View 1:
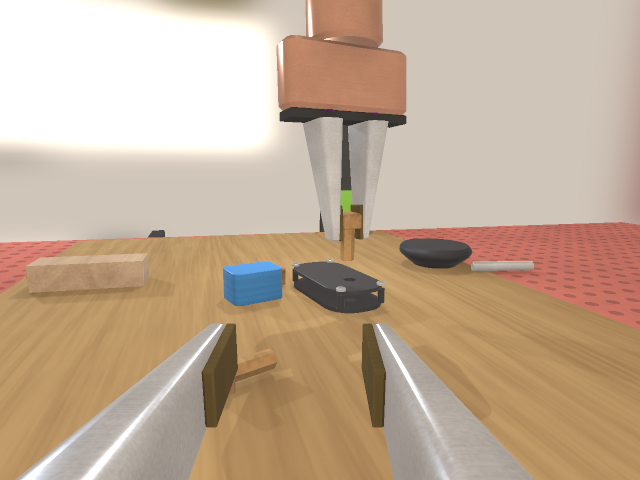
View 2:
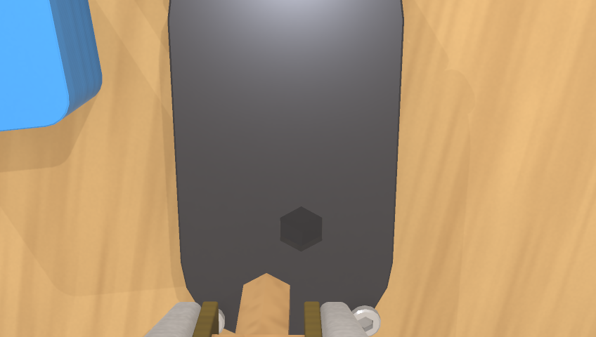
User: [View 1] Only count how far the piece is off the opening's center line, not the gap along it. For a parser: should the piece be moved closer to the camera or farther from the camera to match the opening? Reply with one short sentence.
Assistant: It should be moved farther from the camera.

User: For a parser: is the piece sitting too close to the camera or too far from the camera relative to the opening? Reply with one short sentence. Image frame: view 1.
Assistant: It is too close to the camera.

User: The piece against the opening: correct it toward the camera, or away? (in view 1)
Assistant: away

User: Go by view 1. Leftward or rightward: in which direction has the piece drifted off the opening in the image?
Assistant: Leftward
